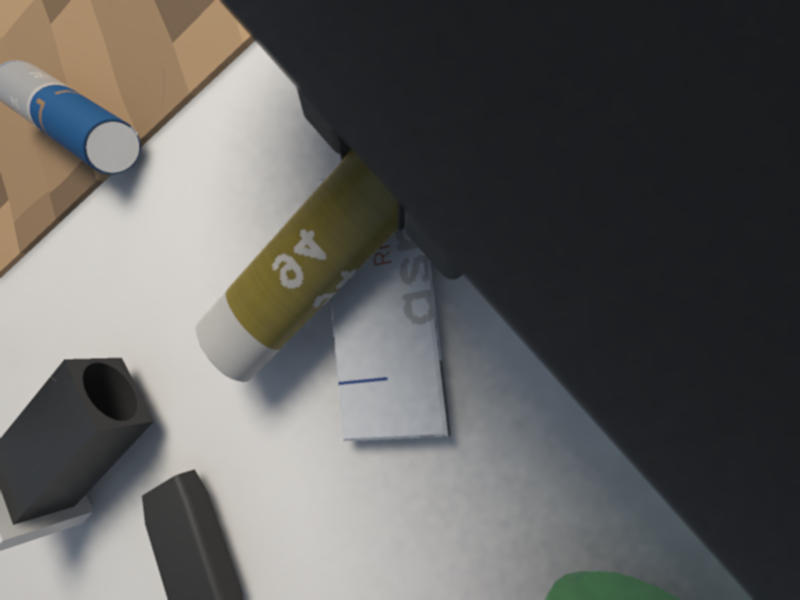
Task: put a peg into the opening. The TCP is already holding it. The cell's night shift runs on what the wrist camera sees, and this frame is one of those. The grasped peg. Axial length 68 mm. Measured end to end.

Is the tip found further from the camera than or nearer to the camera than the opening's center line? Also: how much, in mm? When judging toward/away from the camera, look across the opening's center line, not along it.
9.0 mm nearer

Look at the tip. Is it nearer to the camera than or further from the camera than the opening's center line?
nearer

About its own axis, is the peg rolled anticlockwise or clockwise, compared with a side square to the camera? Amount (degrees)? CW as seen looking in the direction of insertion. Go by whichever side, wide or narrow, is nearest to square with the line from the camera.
28° clockwise

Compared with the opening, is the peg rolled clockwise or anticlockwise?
anticlockwise

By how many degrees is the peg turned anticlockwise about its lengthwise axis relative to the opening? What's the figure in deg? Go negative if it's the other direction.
4
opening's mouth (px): [110, 390]
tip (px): [221, 352]
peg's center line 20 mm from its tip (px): [284, 285]
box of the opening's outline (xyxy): [82, 362, 137, 421]
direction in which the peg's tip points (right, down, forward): [-0.70, 0.67, 0.26]
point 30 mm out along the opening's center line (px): [186, 303]
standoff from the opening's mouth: 31.6 mm
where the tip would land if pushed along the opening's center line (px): [134, 445]
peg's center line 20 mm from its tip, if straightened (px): [284, 285]
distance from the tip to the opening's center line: 14.9 mm
